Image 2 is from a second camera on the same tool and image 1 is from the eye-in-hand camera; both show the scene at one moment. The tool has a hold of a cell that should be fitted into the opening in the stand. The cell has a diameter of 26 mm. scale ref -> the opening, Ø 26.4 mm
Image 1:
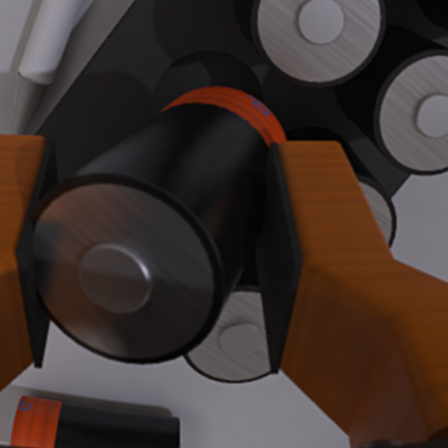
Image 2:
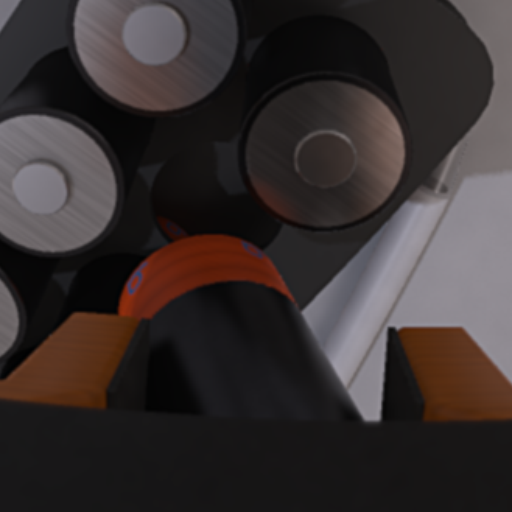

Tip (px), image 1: x=219, y=154
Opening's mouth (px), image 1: x=208, y=105
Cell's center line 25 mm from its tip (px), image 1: x=179, y=203
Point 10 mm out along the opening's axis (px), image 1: x=211, y=117
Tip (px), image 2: x=201, y=305
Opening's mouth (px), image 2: x=217, y=205
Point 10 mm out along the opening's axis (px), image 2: x=213, y=230
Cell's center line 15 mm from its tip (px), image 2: x=225, y=362
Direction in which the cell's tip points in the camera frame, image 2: [-0.27, -0.31, 0.91]
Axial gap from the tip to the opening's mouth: 35.1 mm
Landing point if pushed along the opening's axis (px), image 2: x=217, y=204
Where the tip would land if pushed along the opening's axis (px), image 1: x=208, y=106
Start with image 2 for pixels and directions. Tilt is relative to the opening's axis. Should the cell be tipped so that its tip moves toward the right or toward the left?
Its tip should move toward the right.
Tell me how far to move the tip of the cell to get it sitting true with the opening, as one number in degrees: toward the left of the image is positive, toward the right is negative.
-18°
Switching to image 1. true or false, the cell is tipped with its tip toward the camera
false
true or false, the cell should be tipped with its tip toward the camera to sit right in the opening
true
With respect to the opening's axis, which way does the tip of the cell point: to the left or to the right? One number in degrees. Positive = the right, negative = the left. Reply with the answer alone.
17
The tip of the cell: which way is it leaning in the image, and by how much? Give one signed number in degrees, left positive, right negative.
-17°
